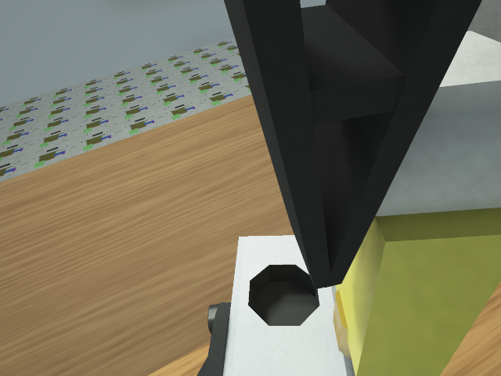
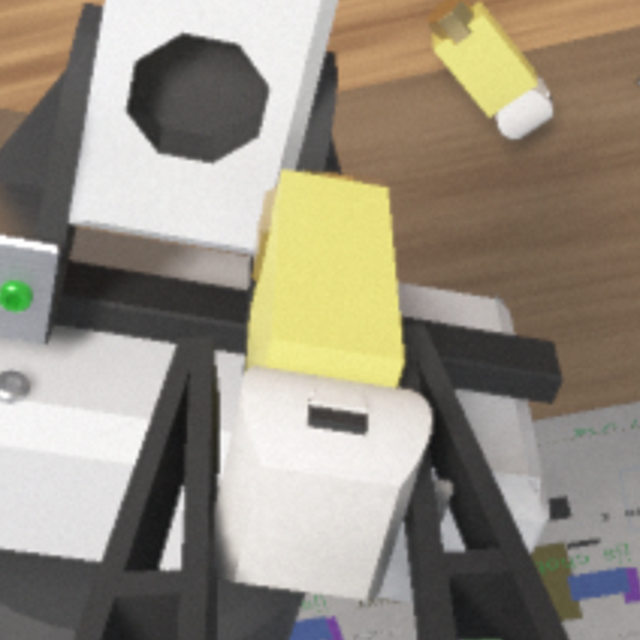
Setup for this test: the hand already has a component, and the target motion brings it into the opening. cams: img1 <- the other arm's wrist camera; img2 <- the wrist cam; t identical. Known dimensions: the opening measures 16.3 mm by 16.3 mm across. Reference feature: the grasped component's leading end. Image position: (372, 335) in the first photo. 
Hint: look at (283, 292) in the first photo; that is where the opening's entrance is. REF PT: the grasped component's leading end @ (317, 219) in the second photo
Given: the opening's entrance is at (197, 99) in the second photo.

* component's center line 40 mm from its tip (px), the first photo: (413, 168)
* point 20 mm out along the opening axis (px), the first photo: (280, 233)
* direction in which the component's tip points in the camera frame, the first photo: [0.13, 0.78, 0.61]
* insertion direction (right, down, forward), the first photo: [0.09, 0.79, 0.61]
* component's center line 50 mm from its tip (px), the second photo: (315, 515)
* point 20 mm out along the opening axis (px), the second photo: (188, 181)
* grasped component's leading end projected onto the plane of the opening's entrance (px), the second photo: (316, 207)
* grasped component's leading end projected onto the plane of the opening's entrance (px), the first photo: (370, 342)
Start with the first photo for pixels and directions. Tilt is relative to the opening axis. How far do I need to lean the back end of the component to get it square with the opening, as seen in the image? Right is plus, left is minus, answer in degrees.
1.8°
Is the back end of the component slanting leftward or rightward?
It slants leftward.
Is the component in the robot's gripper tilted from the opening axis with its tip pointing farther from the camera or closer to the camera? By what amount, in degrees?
farther, 1.3 deg
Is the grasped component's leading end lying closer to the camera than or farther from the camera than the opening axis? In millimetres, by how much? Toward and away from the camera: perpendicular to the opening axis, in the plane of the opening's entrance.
closer, 7.5 mm
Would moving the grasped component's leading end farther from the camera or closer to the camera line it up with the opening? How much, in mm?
farther, 7.5 mm
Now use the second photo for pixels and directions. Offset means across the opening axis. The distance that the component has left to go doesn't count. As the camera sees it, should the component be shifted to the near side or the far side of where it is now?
the near side
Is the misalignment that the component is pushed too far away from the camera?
Yes
